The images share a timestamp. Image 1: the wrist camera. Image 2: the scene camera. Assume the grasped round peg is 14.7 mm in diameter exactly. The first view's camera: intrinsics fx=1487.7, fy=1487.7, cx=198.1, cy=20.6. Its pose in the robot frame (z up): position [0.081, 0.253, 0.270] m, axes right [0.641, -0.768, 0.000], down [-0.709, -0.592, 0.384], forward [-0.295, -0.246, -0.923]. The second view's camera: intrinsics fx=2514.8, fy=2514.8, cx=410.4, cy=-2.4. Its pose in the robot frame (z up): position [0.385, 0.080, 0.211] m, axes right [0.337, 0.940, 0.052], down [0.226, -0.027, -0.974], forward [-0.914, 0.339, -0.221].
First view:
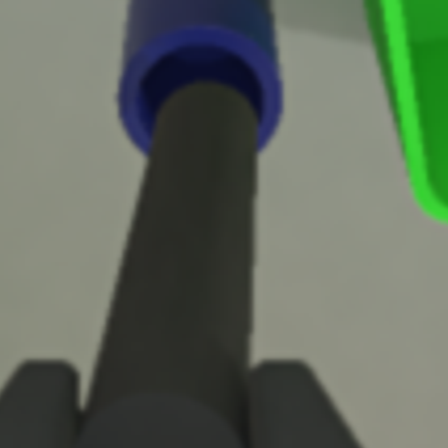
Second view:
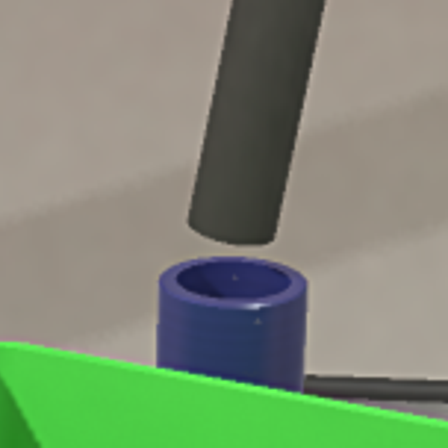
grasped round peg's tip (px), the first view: (207, 132)
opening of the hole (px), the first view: (200, 102)
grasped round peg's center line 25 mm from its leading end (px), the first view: (198, 193)
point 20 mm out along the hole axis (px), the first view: (200, 167)
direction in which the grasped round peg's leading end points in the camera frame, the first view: [0.05, -0.23, 0.97]
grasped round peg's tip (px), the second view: (231, 228)
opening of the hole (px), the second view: (233, 280)
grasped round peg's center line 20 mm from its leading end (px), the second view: (255, 114)
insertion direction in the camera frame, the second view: [-0.05, 0.97, 0.22]
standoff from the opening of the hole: 0.9 cm
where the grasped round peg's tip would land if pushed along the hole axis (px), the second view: (229, 281)
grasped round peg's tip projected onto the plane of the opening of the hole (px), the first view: (206, 104)

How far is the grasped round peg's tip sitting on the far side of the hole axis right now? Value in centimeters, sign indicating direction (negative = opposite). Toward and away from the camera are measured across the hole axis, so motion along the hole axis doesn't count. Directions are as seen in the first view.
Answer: 0.0

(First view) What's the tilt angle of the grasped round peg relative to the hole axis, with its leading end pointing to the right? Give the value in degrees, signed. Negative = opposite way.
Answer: 3

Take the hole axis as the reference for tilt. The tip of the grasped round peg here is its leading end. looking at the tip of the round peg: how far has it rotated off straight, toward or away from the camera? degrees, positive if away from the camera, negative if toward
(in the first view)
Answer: +9°

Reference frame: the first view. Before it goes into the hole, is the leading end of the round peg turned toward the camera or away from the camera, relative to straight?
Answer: away

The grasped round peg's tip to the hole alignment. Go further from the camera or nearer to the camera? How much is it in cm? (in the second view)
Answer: further, 0.1 cm
